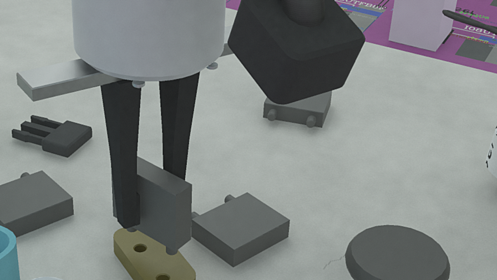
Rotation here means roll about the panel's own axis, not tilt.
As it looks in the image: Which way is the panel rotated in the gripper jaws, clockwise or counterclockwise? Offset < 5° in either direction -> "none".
Counterclockwise
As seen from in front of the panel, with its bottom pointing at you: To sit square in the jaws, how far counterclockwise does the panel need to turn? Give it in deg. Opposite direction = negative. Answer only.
19
